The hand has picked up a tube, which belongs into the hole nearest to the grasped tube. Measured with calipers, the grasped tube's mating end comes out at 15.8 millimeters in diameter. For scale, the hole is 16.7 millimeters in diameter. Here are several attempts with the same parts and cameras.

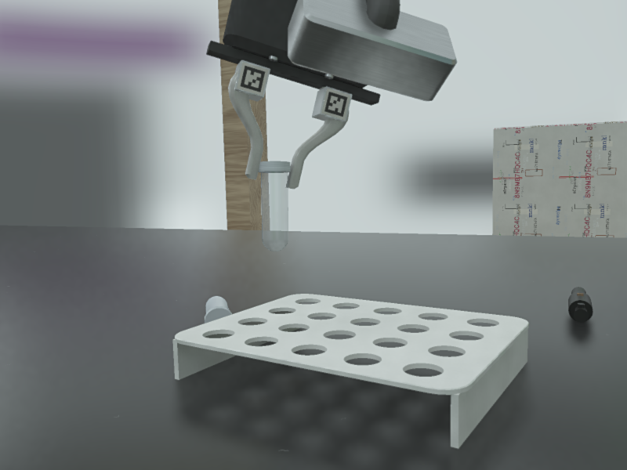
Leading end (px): [275, 251]
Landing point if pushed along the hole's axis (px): [277, 310]
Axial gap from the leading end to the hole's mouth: 36.0 mm

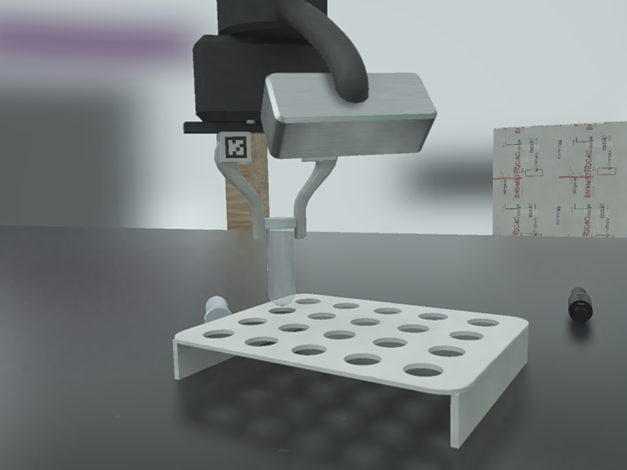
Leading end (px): [282, 305]
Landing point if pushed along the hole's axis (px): [282, 310]
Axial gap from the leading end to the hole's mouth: 3.2 mm

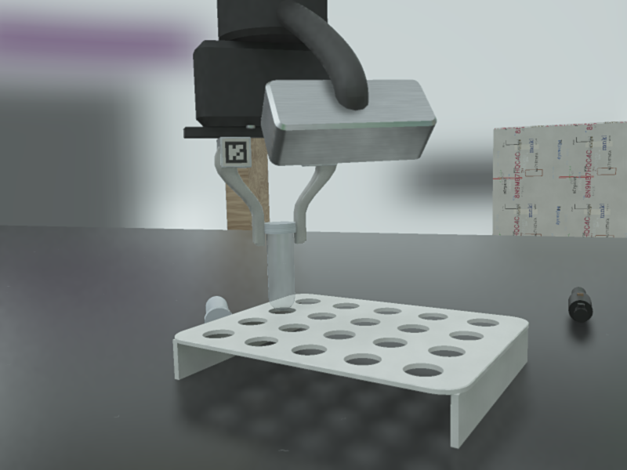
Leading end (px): [282, 310]
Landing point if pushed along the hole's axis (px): [282, 310]
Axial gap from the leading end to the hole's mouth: 0.4 mm

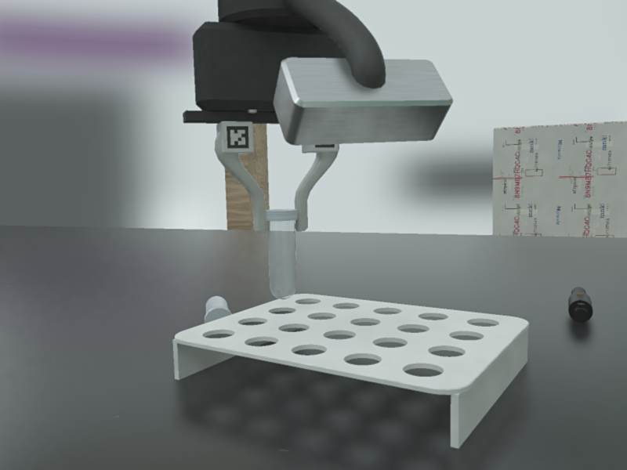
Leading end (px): [283, 298]
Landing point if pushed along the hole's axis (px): [284, 312]
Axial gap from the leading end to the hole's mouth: 8.2 mm

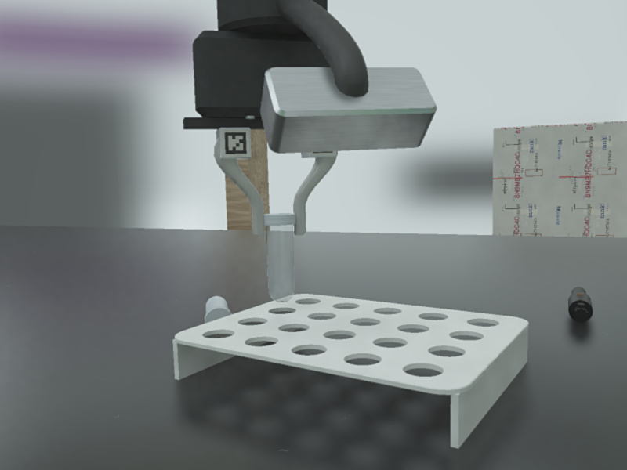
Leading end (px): [281, 301]
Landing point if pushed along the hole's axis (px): [282, 310]
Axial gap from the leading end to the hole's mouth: 5.4 mm

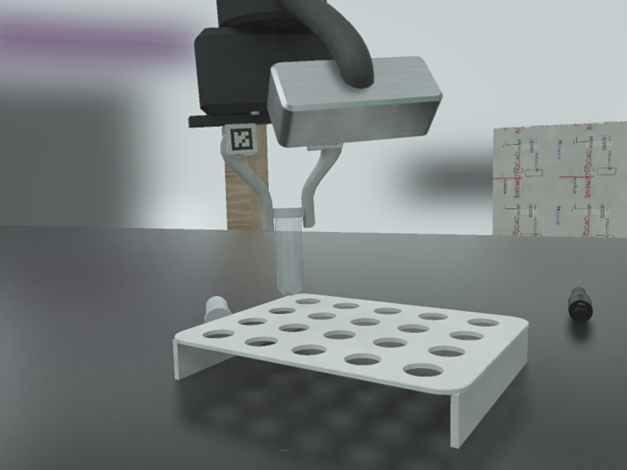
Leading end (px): [290, 295]
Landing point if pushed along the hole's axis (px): [291, 310]
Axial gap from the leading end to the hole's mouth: 8.9 mm

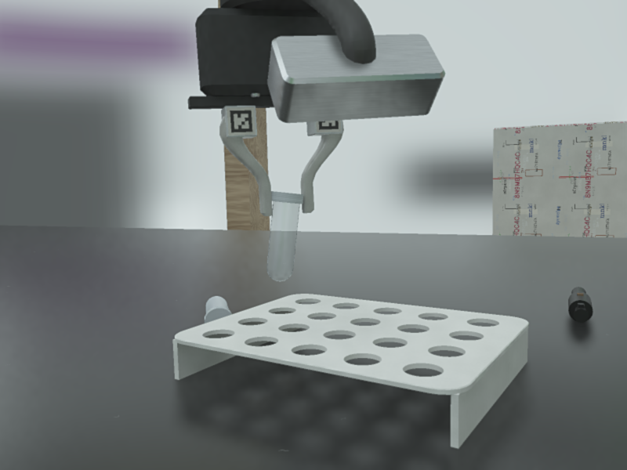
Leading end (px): [278, 281]
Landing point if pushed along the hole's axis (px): [279, 311]
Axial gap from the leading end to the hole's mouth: 18.4 mm
